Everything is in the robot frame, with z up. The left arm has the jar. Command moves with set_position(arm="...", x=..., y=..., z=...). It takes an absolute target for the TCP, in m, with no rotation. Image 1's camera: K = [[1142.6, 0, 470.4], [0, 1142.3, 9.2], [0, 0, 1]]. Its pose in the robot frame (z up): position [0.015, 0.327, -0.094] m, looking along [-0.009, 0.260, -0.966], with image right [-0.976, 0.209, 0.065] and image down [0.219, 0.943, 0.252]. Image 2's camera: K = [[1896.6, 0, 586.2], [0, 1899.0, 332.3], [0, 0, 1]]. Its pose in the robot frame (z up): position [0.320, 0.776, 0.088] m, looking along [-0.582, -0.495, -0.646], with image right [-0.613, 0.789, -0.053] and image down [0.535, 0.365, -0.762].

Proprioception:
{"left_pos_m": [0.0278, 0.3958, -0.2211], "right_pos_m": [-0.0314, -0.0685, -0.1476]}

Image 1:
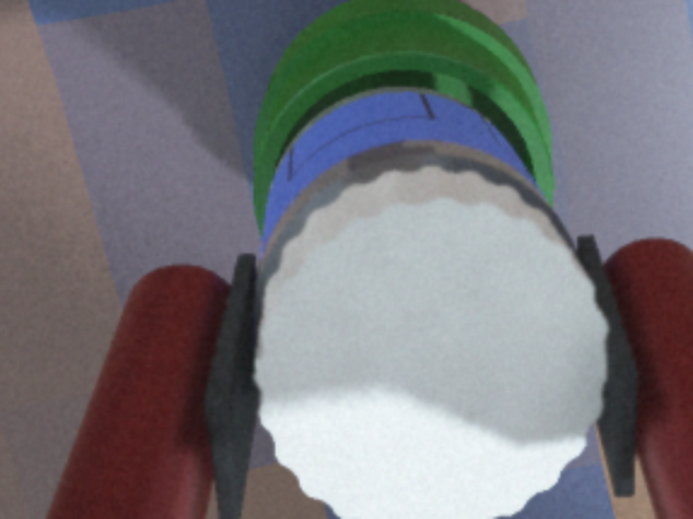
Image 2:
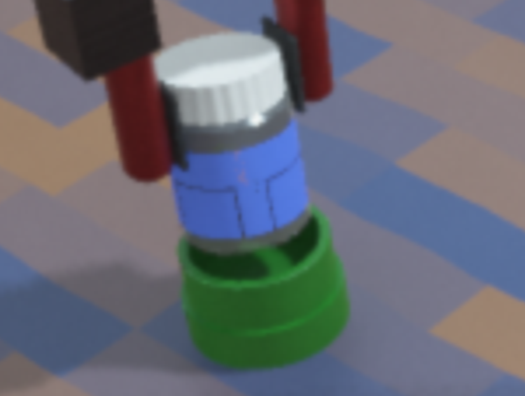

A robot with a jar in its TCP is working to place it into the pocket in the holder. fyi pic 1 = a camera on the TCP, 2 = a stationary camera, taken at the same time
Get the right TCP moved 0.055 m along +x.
set_position(arm="right", x=0.0236, y=-0.0685, z=-0.1476)
